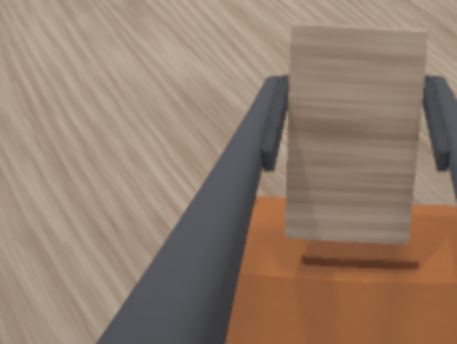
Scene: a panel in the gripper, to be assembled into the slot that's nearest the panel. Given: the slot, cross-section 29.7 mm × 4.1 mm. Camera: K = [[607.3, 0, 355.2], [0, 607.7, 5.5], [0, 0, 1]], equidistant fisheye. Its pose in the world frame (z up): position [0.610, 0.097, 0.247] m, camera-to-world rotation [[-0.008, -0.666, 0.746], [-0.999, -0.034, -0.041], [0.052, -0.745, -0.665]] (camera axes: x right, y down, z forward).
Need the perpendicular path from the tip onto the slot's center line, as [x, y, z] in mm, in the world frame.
[8.1, -4.6, -5.4]
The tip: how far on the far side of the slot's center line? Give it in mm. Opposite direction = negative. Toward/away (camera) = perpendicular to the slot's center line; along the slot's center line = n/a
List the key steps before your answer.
Tip at (346, 239), slot at (361, 262)
Gap along the axis ≈ 12.7 mm
Pushed straight in, it lands at (343, 283)
Its miss has a component of 22.0 px to the near side
Scale that way ≈ 2.18 px/mm
Offset = 22.0 / 2.18 = 10.1 mm
Answer: -10.1
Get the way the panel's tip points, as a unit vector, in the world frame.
[-0.55, 0.02, -0.84]
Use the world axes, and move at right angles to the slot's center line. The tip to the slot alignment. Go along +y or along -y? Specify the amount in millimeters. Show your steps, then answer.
Move right ≈ 3.9 mm, along [-0.07, -1.00, 0.02]
Move to the far side ≈ 10.1 mm, along [0.84, -0.07, -0.55]
y: 3.9 × -1.0 + 10.1 × -0.07 = -4.6 mm
Answer: 4.6 mm -y
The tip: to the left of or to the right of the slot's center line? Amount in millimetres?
3.9 mm left
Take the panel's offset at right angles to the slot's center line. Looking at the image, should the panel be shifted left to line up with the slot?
No
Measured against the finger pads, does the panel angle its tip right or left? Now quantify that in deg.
3 degrees left
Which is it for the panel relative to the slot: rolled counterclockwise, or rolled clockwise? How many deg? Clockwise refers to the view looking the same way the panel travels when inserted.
0 degrees
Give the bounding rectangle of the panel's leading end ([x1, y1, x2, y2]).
[285, 232, 408, 244]
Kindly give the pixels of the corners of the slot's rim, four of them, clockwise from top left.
(303, 255), (418, 260), (420, 268), (302, 263)
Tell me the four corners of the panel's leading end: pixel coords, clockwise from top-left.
(286, 232), (407, 238), (408, 244), (285, 238)
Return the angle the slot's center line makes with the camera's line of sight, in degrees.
57
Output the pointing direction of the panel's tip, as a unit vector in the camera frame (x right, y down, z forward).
[-0.06, 0.99, 0.15]
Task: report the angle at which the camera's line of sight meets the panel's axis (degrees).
59
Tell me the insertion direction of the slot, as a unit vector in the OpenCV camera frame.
[-0.06, 0.99, 0.15]
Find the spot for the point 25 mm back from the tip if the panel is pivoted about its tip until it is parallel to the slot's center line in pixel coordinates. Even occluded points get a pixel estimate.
(352, 140)
